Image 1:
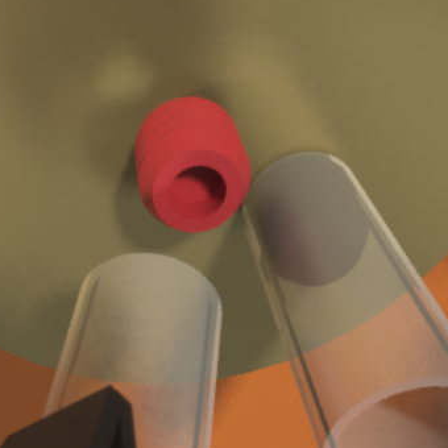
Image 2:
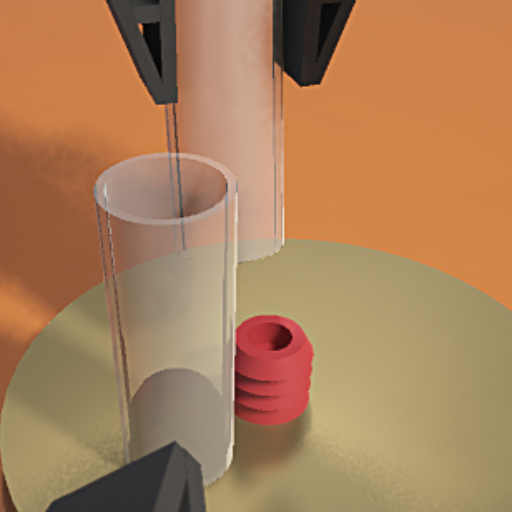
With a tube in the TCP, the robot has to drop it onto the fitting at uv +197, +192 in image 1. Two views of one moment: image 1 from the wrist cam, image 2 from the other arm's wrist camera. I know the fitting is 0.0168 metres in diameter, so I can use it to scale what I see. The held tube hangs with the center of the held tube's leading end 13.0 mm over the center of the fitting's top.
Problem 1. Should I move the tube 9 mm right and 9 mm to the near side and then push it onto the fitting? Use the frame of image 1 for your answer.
No. Tilt the tube's tail end 12° right and 5° to the near side, pivoting on its leading end. Then make that move, and push it straight on.
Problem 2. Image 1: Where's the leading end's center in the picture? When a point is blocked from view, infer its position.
[150, 307]
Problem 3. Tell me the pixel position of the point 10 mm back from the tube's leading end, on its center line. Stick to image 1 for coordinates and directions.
[140, 360]
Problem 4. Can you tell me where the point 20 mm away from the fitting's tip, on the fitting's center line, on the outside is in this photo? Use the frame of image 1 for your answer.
[217, 270]
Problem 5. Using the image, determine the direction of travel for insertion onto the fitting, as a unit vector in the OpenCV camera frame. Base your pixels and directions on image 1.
[-0.05, -0.66, 0.75]
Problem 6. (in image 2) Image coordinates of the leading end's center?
[229, 244]
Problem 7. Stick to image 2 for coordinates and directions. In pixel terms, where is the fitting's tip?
[269, 336]
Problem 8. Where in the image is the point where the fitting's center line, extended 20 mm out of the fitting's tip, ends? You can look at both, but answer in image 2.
[275, 243]
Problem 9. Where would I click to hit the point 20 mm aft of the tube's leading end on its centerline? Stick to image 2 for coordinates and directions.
[224, 132]
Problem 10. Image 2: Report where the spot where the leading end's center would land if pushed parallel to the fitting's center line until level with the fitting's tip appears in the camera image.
[228, 301]
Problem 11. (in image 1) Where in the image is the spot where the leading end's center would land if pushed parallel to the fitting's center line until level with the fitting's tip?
[144, 256]
